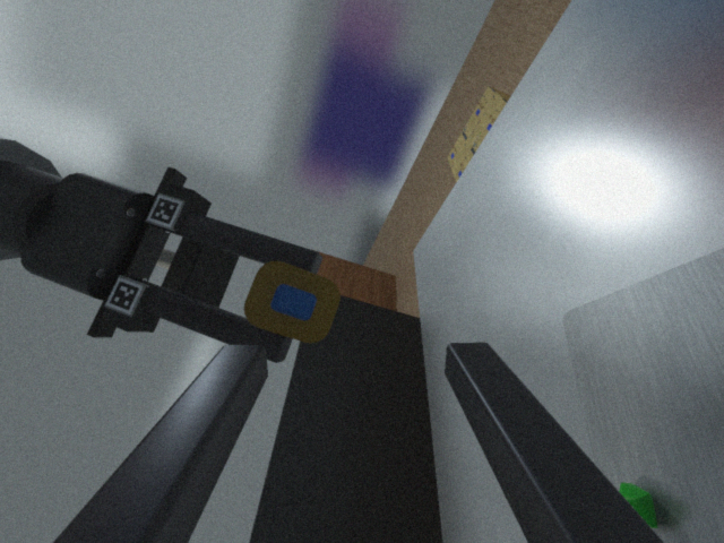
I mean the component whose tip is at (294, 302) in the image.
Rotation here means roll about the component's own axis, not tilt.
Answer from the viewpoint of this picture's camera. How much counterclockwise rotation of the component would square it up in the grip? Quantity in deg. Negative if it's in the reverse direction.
0
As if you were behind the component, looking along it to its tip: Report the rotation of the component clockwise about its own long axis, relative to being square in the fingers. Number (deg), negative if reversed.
0
